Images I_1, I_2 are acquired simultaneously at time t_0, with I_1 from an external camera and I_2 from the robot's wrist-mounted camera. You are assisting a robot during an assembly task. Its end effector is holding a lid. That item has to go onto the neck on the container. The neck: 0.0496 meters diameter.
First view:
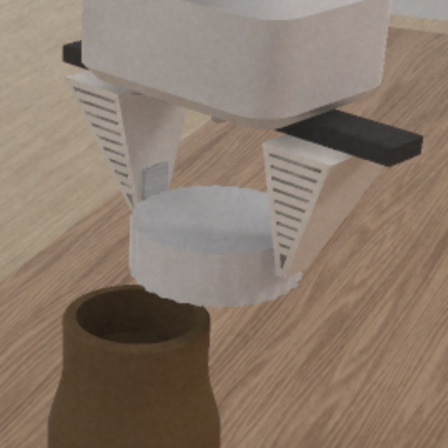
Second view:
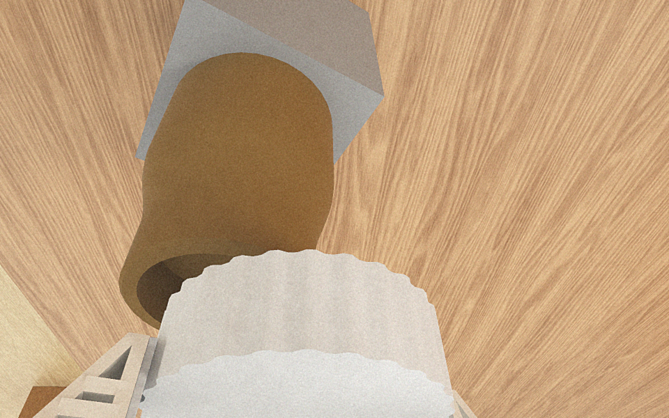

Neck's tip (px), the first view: (136, 315)
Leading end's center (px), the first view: (215, 268)
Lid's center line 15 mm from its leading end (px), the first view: (217, 226)
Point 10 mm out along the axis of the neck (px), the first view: (137, 288)
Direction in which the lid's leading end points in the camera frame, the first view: [0.00, 0.84, 0.55]
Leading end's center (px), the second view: (302, 333)
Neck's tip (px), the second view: (219, 302)
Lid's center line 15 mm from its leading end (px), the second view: (300, 405)
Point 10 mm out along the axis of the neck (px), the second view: (212, 338)
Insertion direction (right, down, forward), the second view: [-0.02, -0.71, 0.70]
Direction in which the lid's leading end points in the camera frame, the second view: [-0.02, -0.71, 0.70]
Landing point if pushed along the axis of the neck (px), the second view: (304, 273)
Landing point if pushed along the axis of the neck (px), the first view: (212, 312)
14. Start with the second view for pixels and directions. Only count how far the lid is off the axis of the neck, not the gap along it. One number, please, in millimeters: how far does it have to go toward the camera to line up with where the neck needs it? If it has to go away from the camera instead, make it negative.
-16.3 mm
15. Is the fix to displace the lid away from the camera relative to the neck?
Yes
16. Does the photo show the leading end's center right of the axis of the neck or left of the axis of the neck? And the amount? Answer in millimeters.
Right, 20.0 mm
